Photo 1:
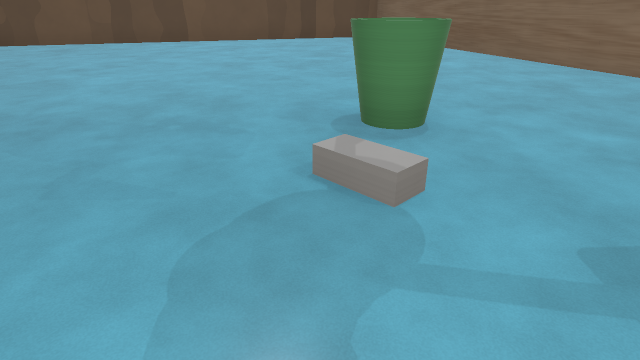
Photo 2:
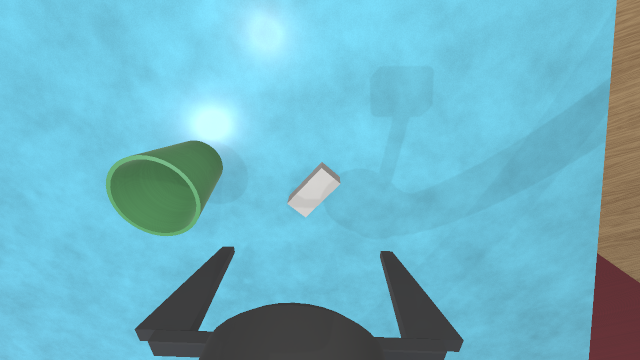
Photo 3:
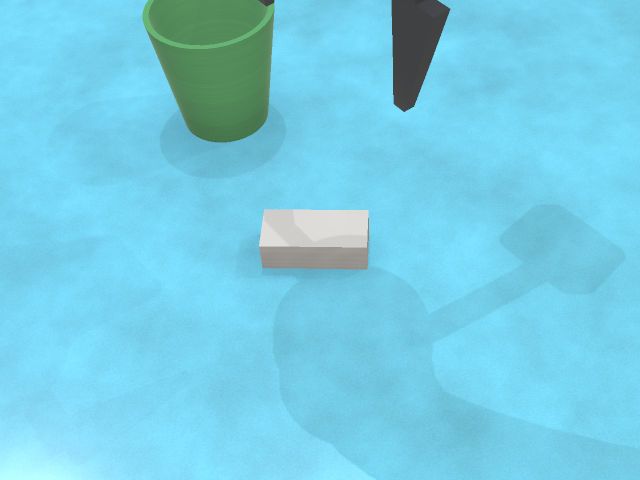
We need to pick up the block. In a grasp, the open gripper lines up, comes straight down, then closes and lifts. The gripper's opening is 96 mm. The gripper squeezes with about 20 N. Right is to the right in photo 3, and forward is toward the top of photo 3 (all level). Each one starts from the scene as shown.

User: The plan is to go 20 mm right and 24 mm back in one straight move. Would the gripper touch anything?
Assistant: No.

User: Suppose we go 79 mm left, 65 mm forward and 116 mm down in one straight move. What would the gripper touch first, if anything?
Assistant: The cup

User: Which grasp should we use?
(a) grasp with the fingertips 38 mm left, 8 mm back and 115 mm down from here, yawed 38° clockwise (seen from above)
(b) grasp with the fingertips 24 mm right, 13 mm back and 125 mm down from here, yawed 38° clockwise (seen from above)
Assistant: (a)
